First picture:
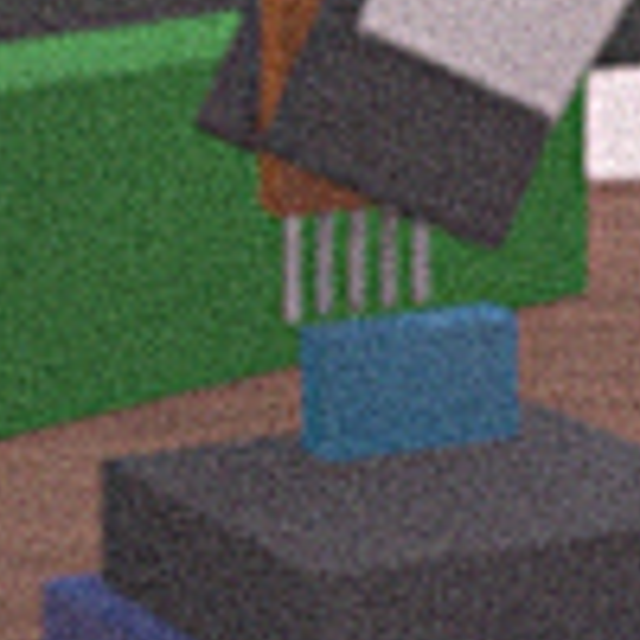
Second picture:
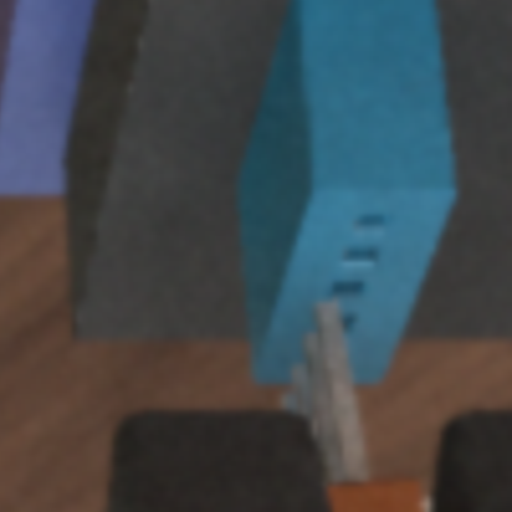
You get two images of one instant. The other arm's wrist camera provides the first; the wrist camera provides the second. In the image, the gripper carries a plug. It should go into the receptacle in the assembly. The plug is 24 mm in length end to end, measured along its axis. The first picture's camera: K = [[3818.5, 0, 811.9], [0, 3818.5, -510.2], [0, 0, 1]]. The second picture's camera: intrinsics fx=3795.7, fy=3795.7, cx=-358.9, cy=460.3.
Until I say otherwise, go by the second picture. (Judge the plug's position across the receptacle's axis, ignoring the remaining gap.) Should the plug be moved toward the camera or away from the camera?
toward the camera

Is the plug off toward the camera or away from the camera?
away from the camera

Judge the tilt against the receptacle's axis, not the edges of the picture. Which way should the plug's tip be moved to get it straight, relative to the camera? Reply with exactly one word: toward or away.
away

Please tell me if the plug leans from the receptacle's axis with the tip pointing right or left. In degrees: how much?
4.3° left

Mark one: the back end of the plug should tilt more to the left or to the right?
left

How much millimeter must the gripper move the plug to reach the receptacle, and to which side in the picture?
1.9 mm to the right

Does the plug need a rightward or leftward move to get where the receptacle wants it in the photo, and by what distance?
Rightward, 1.9 mm
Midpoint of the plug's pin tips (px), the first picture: (354, 308)
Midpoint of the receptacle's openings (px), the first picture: (410, 321)
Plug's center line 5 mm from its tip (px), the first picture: (356, 240)
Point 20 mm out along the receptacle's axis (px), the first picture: (410, 45)
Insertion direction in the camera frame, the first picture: [0.00, 1.00, -0.01]
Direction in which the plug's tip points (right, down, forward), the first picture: [-0.03, 1.00, 0.07]
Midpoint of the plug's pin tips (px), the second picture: (303, 366)
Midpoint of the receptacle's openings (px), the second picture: (349, 290)
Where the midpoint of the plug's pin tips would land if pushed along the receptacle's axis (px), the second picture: (301, 339)
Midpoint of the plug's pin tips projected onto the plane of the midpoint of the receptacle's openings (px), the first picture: (354, 324)

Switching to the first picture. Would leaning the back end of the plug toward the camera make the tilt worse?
Yes

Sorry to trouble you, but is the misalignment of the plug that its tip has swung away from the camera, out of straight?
Yes

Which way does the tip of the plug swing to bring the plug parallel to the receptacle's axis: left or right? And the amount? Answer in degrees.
1.1° right
